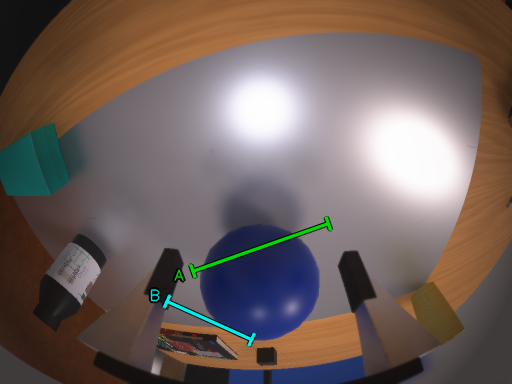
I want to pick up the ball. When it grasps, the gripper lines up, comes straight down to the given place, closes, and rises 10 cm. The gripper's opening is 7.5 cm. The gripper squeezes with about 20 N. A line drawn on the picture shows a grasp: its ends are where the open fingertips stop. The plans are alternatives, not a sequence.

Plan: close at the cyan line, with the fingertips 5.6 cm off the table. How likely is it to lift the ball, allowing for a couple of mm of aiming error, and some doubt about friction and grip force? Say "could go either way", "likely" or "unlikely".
unlikely

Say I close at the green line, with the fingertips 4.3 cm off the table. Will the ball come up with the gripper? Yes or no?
No
